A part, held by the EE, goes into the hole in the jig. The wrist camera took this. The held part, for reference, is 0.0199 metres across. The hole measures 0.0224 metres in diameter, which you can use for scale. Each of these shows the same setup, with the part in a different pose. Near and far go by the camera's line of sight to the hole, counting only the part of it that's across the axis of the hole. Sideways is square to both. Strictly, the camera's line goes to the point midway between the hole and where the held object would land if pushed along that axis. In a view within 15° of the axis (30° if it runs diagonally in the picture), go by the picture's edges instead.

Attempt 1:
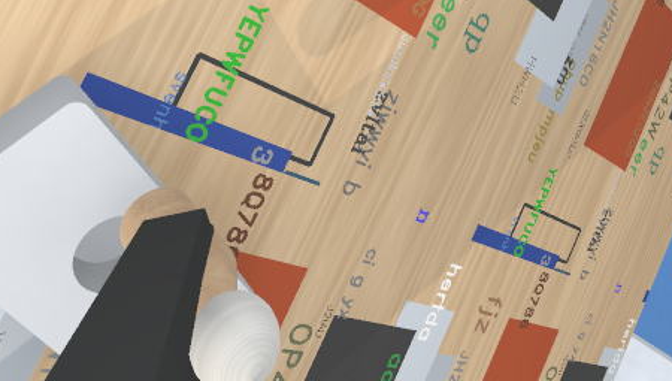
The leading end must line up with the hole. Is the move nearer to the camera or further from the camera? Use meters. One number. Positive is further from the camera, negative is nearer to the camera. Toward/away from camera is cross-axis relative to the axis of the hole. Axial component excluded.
0.0074
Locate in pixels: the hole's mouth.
(116, 254)

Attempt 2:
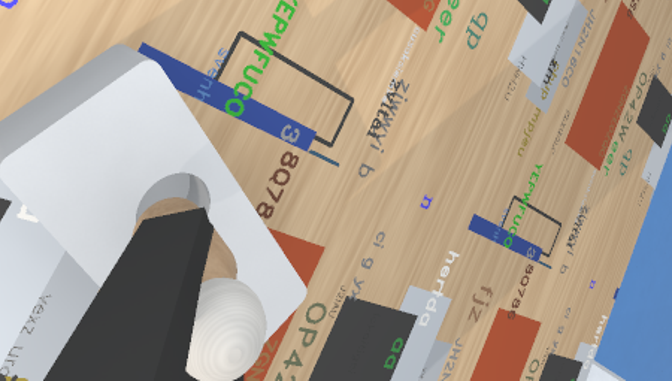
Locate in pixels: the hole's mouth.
(174, 210)

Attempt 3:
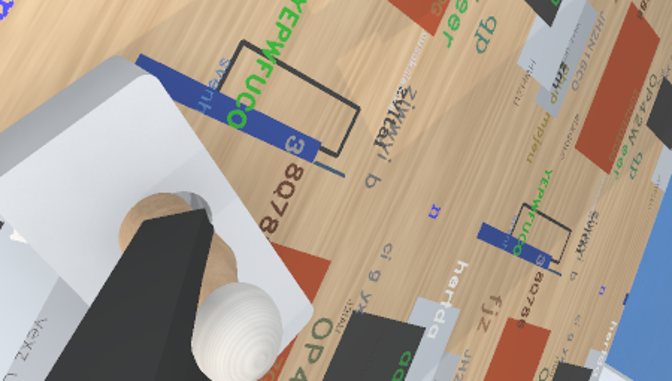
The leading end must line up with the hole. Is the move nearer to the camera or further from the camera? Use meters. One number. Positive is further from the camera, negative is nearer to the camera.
0.0056
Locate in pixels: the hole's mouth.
(174, 231)

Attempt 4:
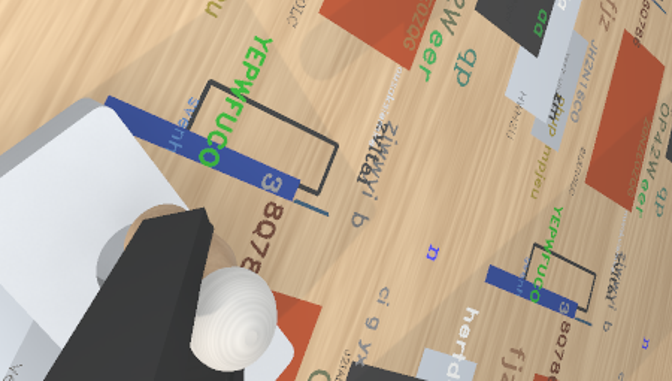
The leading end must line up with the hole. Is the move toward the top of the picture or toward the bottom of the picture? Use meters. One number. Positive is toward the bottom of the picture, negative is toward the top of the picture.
0.0086
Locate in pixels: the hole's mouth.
(138, 262)

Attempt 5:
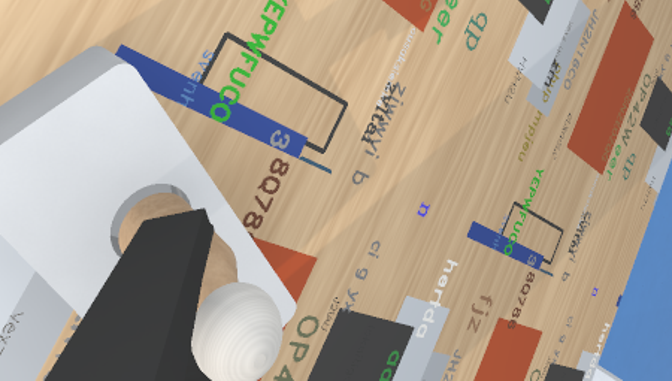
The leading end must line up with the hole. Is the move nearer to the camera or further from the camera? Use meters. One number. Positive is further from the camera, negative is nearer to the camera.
0.0000
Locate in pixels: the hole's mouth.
(152, 223)

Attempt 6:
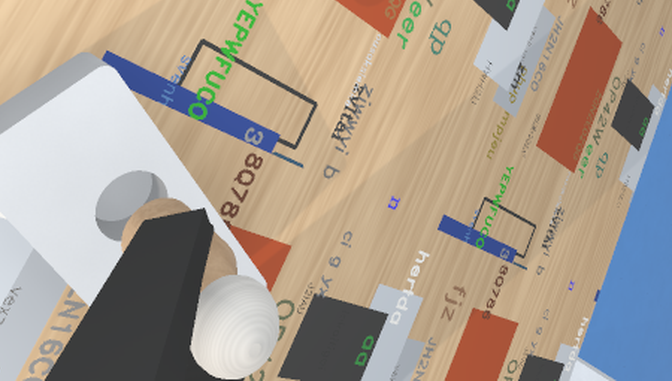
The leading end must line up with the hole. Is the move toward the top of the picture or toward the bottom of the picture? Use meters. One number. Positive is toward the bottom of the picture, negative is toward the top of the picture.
0.0032
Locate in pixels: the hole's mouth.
(132, 206)

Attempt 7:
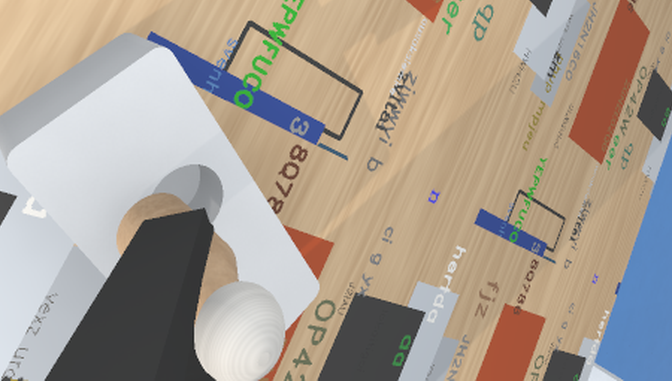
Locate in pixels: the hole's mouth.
(187, 203)

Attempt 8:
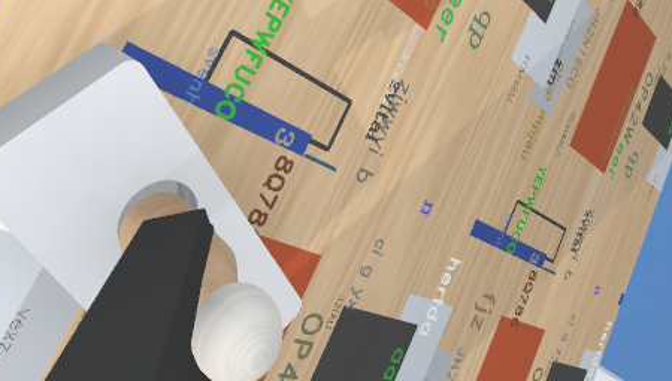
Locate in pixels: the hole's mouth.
(159, 220)
